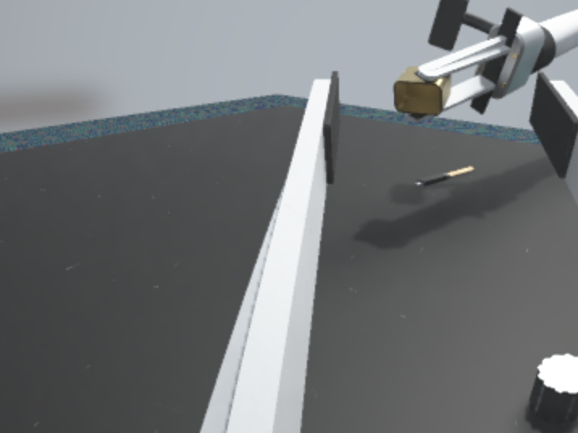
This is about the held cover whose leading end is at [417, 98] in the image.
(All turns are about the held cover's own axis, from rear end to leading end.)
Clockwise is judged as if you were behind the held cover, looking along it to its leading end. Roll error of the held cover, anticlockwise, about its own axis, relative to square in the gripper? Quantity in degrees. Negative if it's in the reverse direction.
-19
